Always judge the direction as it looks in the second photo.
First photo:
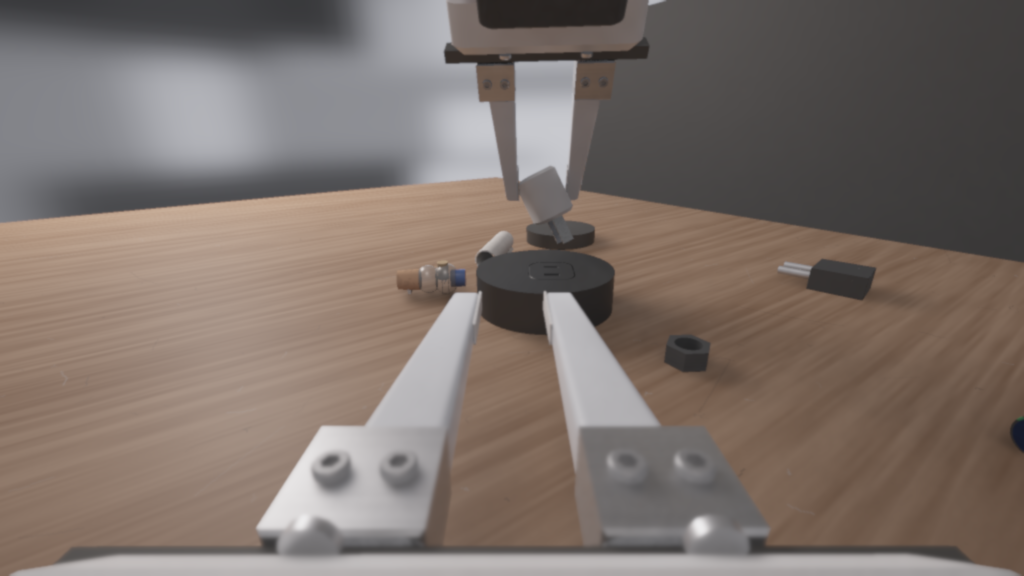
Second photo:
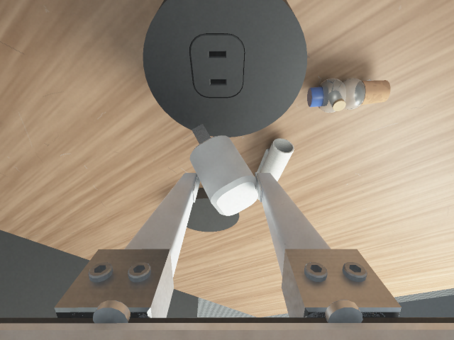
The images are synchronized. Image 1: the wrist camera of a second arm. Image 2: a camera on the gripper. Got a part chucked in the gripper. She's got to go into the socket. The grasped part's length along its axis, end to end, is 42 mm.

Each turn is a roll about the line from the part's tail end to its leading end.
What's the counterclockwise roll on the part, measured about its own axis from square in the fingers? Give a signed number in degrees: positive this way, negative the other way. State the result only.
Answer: 13
